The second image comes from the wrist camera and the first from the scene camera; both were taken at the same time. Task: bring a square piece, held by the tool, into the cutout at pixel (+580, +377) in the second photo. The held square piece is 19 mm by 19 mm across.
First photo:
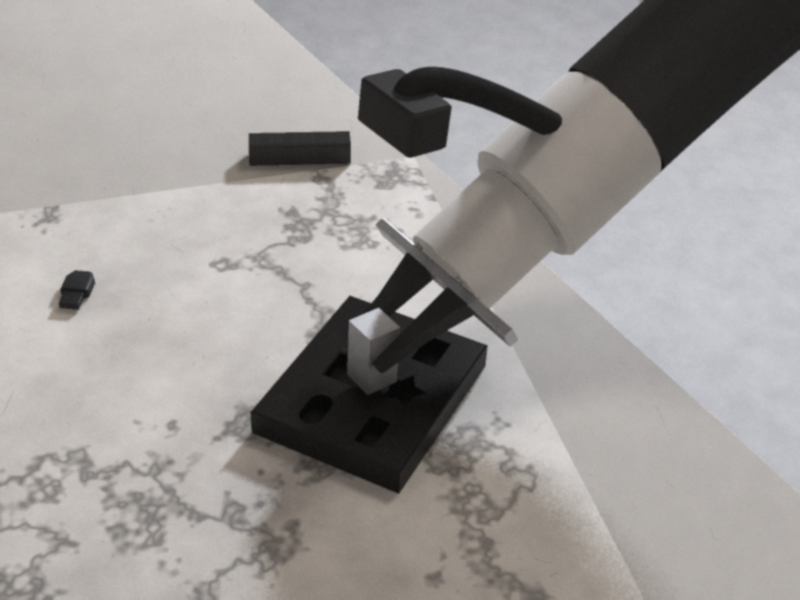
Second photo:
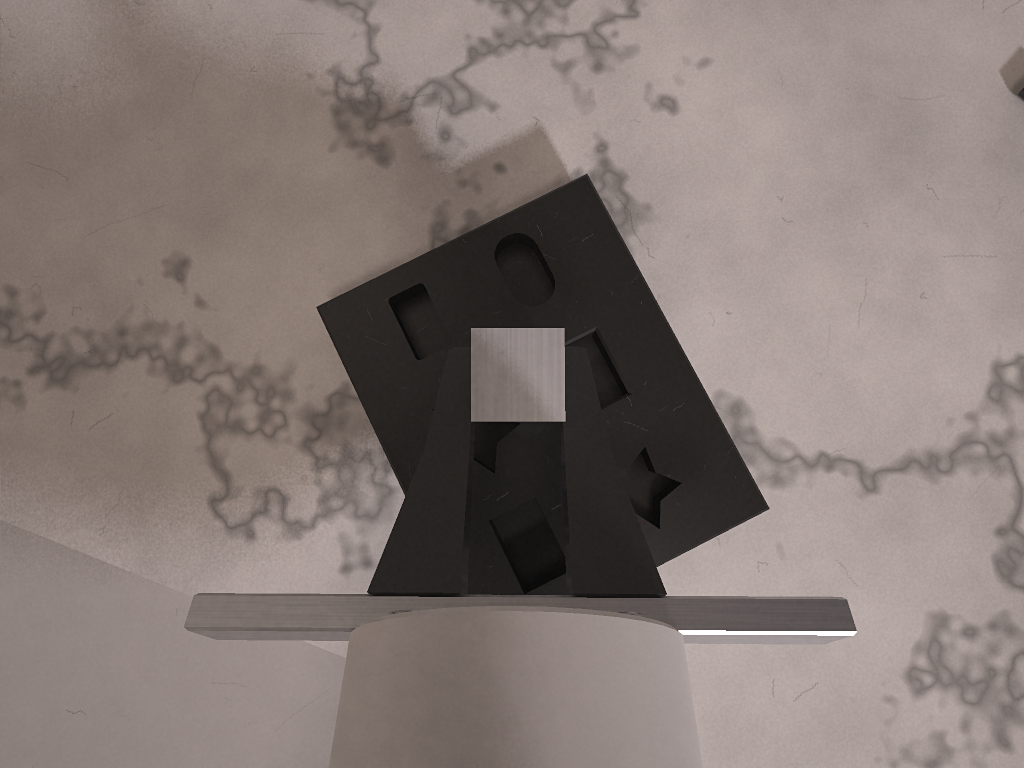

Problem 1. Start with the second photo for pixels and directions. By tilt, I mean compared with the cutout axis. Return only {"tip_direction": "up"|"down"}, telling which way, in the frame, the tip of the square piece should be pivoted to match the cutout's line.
{"tip_direction": "down"}
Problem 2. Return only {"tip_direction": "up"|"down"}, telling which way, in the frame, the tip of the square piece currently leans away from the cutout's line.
{"tip_direction": "up"}
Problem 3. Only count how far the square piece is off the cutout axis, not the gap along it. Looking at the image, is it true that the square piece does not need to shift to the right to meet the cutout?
No
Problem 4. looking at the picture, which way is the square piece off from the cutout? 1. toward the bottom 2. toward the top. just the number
1
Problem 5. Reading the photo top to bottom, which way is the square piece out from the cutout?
Toward the bottom
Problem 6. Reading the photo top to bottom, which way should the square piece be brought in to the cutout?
Toward the top
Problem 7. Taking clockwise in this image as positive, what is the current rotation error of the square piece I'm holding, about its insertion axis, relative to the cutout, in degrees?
+27°
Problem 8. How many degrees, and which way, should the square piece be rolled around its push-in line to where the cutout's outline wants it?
27° counterclockwise.
